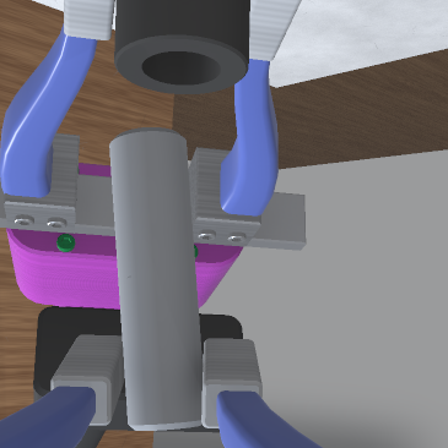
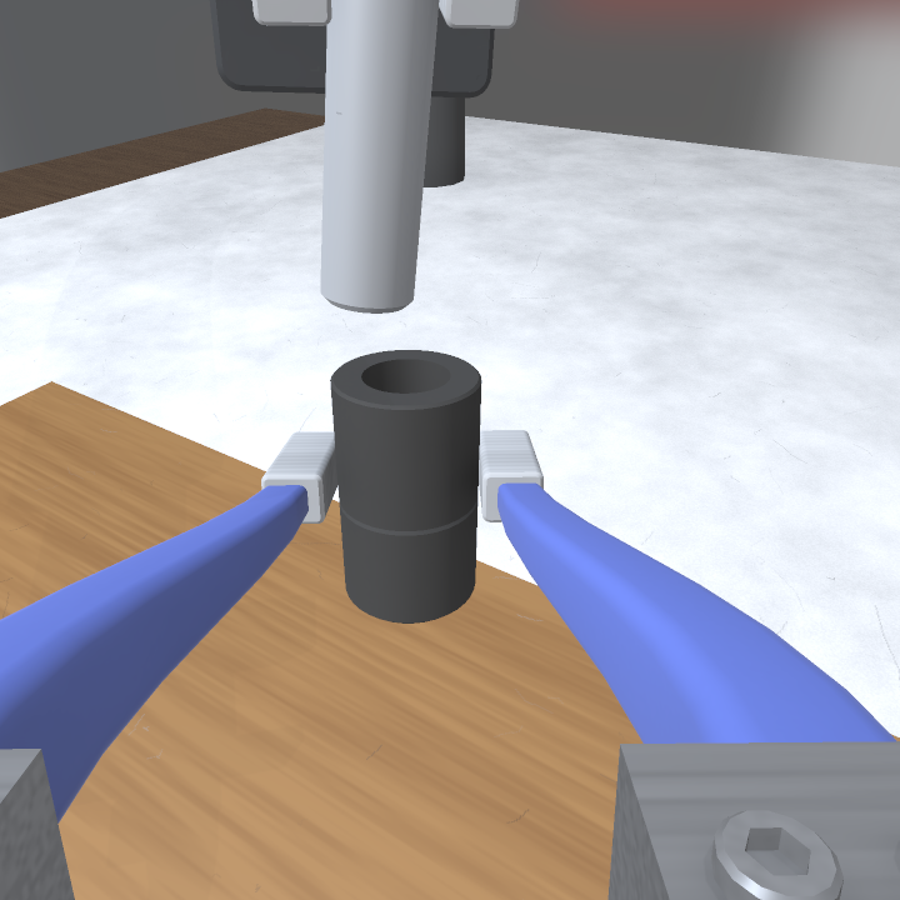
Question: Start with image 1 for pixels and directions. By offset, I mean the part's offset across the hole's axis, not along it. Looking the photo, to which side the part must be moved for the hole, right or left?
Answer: Right
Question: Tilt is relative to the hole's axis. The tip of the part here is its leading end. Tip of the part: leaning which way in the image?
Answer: Left
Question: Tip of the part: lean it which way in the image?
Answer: Right
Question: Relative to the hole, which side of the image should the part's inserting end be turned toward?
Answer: Right
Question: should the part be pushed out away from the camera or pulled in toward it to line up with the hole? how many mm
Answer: pulled in toward the camera, 0.9 mm
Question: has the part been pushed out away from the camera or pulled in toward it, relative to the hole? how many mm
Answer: pushed out away from the camera, 0.9 mm
